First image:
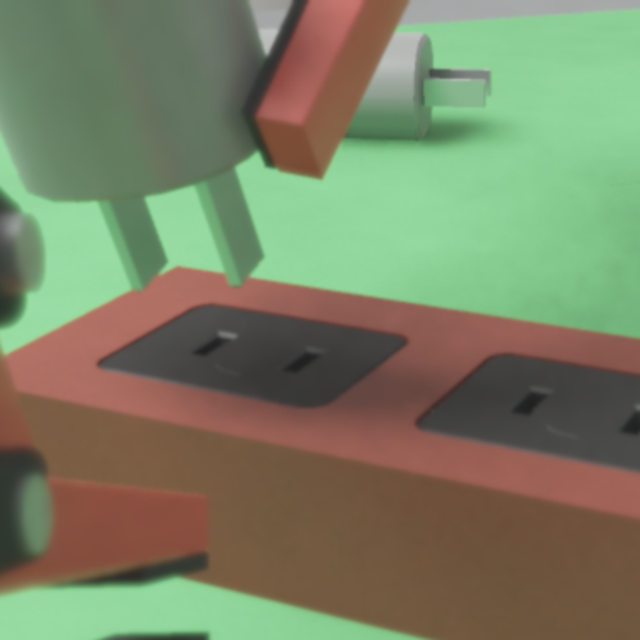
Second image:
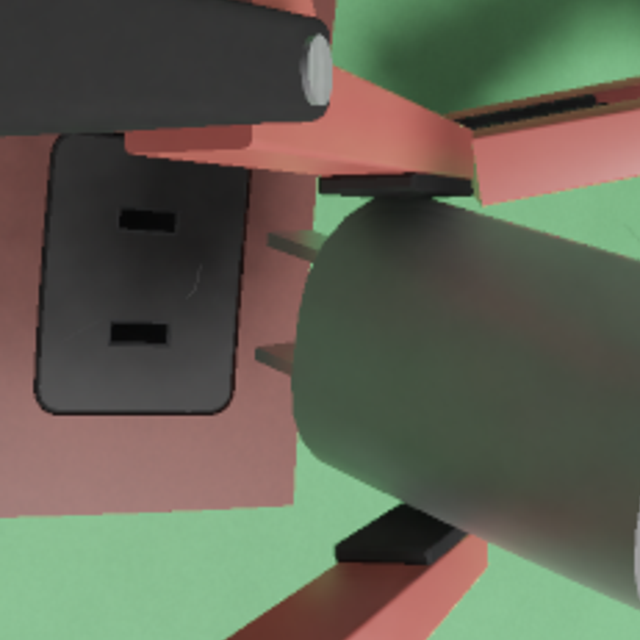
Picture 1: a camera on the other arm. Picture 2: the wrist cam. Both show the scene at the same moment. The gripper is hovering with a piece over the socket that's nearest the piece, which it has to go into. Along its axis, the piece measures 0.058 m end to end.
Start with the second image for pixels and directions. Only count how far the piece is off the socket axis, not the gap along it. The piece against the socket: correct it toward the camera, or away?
toward the camera

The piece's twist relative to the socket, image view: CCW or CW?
CCW

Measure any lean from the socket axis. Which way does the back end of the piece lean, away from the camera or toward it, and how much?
Away from the camera, 14 degrees.

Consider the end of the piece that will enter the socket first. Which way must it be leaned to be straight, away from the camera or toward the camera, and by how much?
Away from the camera, 14°

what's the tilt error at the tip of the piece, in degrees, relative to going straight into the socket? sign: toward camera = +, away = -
+14°

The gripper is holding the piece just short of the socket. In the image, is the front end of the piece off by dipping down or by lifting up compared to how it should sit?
up

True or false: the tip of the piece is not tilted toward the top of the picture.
False
